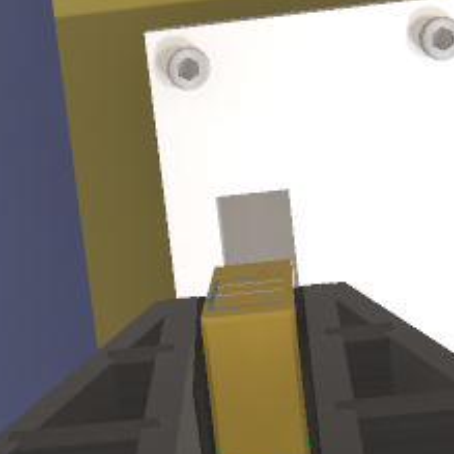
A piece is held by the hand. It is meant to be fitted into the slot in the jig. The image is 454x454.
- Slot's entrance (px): (258, 253)
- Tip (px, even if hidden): (260, 328)
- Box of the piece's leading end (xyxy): [219, 262, 301, 393]
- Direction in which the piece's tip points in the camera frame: [0.09, -0.10, 0.99]
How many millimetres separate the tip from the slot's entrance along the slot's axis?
Can't tell exactly from nearly end-on: about 16 to 37 mm. A side view would settle it.
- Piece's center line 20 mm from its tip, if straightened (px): (259, 374)
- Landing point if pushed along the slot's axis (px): (261, 279)
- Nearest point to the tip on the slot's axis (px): (257, 299)
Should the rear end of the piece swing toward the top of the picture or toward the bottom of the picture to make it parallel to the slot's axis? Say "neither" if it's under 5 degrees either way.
neither
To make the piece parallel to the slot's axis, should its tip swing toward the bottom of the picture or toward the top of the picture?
Up
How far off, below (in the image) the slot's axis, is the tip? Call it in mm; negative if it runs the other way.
4
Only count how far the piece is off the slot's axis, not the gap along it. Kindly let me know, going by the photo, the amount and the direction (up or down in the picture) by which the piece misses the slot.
Down, 4 mm
